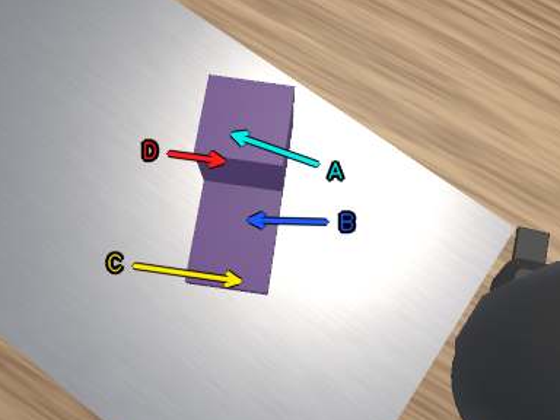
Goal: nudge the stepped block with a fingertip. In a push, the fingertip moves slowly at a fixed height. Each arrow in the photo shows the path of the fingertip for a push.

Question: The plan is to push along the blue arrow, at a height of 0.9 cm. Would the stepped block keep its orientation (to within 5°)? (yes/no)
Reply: no

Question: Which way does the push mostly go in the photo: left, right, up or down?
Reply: left

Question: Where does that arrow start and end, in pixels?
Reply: From [325, 222] to [250, 220]
